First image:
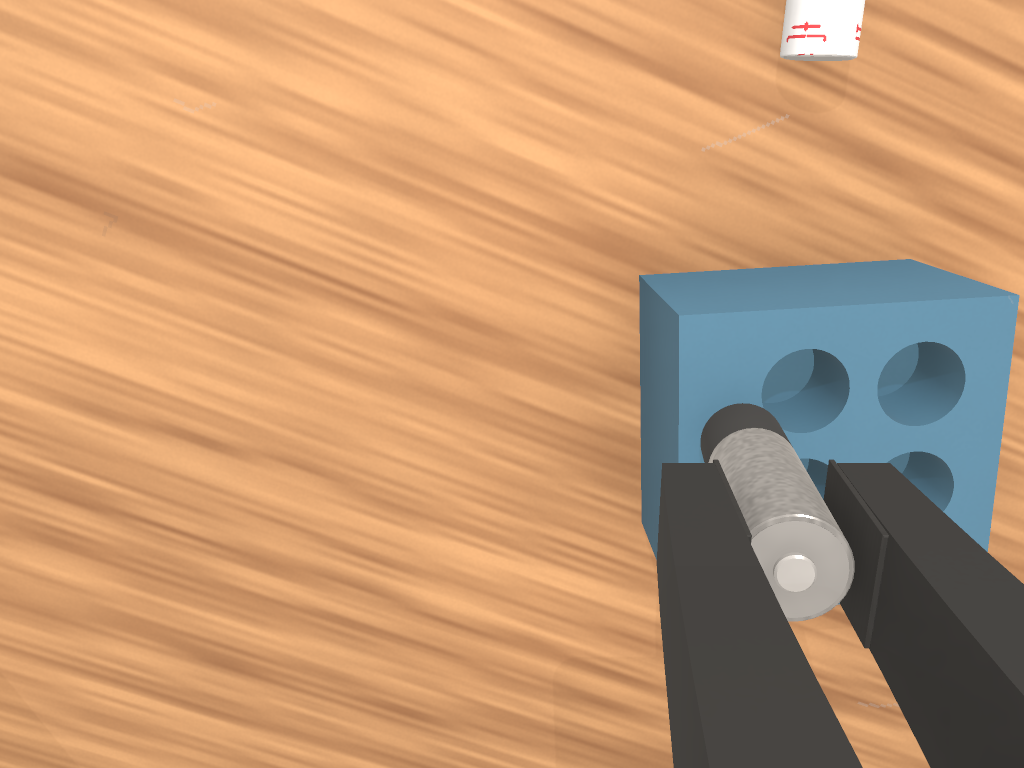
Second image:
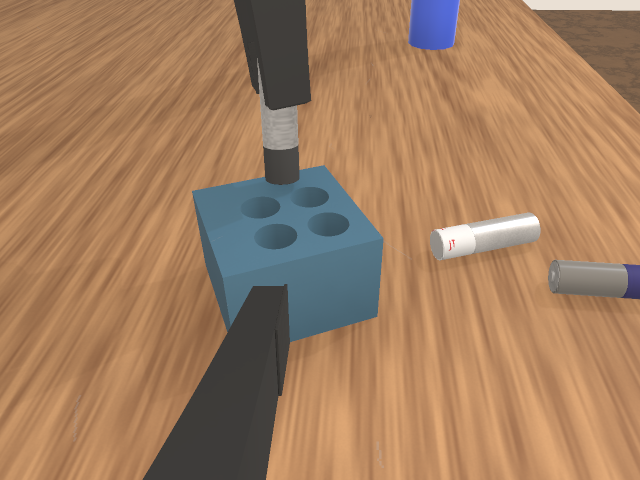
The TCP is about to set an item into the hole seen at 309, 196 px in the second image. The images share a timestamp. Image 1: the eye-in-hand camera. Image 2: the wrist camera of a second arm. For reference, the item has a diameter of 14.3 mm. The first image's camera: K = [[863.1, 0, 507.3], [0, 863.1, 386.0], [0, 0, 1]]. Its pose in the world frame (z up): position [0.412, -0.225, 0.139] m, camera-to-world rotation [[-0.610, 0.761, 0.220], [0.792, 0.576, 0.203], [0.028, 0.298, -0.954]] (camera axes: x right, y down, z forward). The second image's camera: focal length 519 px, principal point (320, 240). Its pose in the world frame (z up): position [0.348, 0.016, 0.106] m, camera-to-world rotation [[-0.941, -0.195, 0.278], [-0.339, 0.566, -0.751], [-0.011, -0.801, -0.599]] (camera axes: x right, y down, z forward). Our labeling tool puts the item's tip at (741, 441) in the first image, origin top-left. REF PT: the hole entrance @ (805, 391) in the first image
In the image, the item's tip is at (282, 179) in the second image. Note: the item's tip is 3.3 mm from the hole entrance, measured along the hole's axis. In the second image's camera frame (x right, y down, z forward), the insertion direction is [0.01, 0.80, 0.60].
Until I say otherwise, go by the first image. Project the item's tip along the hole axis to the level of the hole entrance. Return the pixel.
(736, 435)

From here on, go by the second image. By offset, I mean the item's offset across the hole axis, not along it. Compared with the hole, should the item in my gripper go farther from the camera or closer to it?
It should go closer to the camera.

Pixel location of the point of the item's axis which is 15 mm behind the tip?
(280, 144)

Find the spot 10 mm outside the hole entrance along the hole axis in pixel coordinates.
(309, 175)

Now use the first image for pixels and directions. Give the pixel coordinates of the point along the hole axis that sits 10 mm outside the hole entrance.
(827, 409)

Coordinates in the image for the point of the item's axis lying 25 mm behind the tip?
(762, 493)

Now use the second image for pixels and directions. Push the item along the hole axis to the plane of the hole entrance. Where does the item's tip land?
(282, 185)

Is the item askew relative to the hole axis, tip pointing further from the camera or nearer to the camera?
Nearer
